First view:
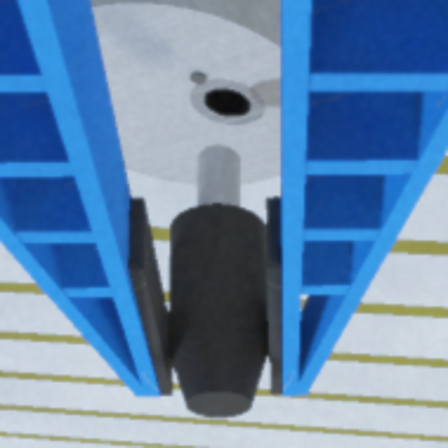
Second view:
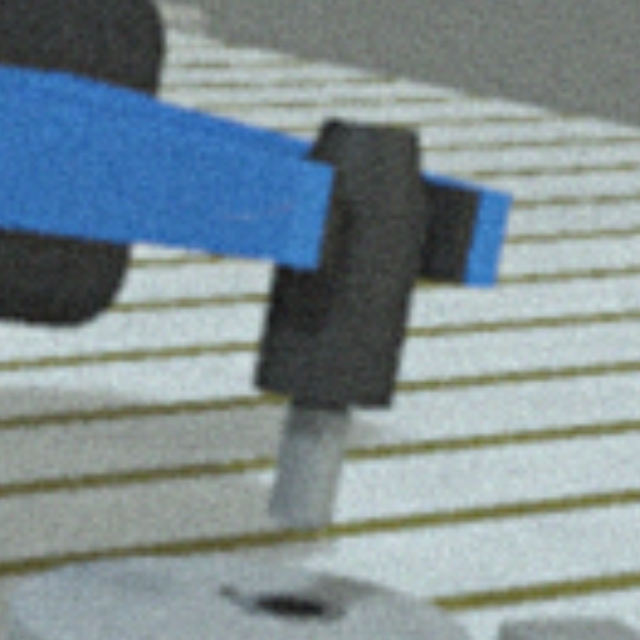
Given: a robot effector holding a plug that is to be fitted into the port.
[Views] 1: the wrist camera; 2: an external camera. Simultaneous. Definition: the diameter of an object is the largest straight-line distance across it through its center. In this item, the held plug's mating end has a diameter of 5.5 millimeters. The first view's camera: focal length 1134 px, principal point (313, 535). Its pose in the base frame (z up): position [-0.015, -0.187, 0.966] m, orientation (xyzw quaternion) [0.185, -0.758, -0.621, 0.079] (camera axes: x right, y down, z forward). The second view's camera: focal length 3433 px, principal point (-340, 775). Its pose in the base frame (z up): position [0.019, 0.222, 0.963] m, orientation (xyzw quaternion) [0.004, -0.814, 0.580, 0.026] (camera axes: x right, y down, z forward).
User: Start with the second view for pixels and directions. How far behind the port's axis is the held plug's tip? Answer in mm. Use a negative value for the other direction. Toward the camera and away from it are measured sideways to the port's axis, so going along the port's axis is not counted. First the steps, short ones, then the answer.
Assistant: The second view: tip at (297, 526), port at (290, 607)
The first view: tip at (218, 153), port at (227, 102)
Let g be the gap along the axis, d the offset away from the second view's camera, and s the offset to the right in the second view
s ≈ -0.2 mm
In the second view it looks 6.9 mm out along the axis: 0.96 g + 0.27 d = 6.9
In the first view it looks 6.1 mm out along the axis: 0.84 g - 0.48 d + 0.24 s = 6.1
Solving: g = 7.2 mm, d = -0.2 mm
=> -0.2
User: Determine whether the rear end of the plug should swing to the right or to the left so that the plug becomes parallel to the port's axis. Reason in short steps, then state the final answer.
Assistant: Tip at (297, 526)
30 mm back along its center line: (362, 173)
If it were straight, that would be at (337, 174)
The difference has a component of 25.5 px to the right
At about 12.23 px/mm, that's 25.5 / 12.23 = 2.1 mm
Its rear end leans asin(2.1 / 30) = 4° that way, so its tip points to the left
=> Left
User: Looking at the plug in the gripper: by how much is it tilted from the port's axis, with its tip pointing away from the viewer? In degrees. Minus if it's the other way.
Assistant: -8
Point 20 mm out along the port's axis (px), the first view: (207, 246)
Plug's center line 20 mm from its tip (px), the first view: (218, 296)
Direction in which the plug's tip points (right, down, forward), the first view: [-0.03, -0.96, 0.28]
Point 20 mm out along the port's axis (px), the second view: (316, 379)
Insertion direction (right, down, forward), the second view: [-0.05, 0.94, 0.33]
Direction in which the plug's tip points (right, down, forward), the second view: [-0.14, 0.97, 0.21]
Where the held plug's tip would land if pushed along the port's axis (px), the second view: (288, 607)
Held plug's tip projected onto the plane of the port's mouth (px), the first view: (225, 102)
